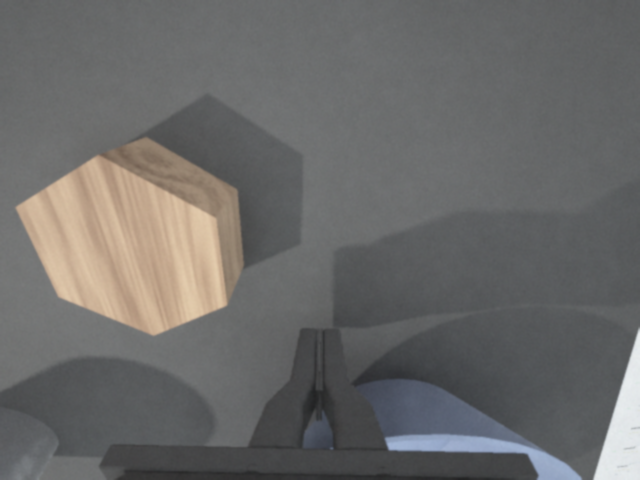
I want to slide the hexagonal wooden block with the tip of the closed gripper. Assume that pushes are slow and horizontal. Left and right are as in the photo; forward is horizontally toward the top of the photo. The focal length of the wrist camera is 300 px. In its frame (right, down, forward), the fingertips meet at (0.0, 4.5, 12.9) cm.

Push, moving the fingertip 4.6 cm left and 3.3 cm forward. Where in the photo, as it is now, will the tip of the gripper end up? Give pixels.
(198, 280)

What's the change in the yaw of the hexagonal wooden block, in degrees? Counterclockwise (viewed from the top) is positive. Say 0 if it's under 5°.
0
